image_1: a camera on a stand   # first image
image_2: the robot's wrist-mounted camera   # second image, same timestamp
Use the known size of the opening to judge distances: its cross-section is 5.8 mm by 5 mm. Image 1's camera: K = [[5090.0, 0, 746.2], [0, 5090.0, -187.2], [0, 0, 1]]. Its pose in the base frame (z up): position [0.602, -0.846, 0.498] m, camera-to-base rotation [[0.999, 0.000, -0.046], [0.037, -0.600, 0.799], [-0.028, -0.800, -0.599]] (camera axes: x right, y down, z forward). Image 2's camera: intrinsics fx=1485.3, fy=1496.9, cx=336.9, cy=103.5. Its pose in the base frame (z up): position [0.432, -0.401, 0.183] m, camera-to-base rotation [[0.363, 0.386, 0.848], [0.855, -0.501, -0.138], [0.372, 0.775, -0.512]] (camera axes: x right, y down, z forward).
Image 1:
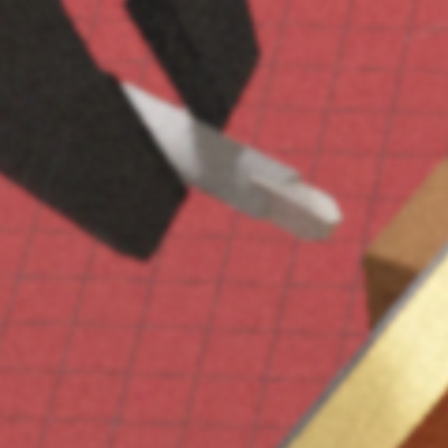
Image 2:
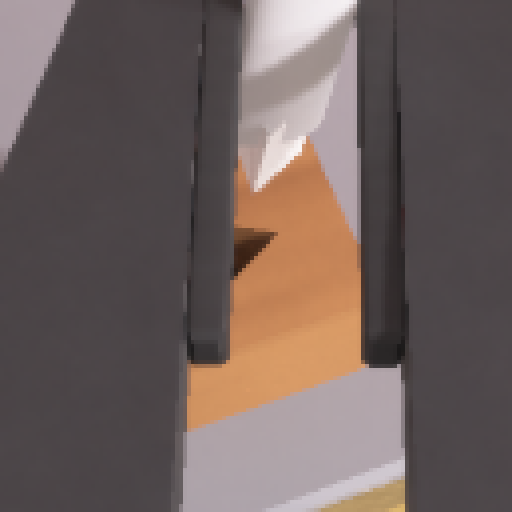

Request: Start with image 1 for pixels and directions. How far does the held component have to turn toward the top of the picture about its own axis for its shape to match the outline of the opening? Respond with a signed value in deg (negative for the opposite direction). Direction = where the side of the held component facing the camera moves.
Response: 2
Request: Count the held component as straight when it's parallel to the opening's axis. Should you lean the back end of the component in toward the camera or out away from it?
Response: toward
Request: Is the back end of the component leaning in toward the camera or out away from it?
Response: away
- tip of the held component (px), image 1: (333, 225)
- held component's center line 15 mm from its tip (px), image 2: (286, 67)
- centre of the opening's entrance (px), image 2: (240, 245)
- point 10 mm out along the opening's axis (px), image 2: (239, 182)
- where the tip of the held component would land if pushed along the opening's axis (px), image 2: (257, 245)
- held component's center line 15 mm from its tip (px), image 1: (228, 171)
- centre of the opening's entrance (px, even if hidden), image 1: (410, 264)
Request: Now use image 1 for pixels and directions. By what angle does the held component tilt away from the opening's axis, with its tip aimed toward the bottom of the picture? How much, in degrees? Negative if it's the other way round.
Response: 8
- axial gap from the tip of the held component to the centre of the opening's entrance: 10.6 mm
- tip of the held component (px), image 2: (256, 178)
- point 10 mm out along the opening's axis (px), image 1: (332, 237)
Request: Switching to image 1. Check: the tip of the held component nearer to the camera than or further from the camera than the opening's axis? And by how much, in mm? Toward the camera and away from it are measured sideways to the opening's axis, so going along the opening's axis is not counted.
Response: 0.5 mm further
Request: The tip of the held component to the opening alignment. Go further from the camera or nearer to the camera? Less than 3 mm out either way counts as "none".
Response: none
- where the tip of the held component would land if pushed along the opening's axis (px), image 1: (416, 253)
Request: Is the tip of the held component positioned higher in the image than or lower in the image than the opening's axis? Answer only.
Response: higher
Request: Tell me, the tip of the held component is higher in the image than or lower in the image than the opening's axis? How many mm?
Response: 1.3 mm higher
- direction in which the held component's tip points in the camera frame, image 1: [0.82, 0.37, -0.44]
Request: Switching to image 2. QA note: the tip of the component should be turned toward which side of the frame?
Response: Right
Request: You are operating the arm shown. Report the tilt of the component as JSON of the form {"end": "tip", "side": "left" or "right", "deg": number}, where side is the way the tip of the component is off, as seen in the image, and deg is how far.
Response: {"end": "tip", "side": "left", "deg": 8}
